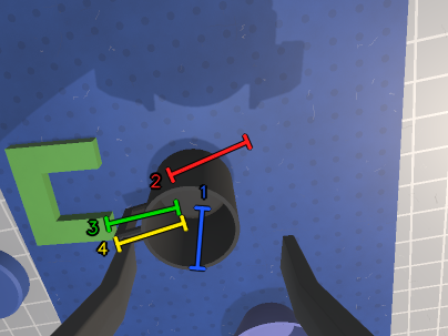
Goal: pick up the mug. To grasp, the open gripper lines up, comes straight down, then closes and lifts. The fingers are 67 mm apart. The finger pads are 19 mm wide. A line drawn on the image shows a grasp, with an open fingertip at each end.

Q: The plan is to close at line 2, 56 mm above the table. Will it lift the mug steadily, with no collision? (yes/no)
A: no
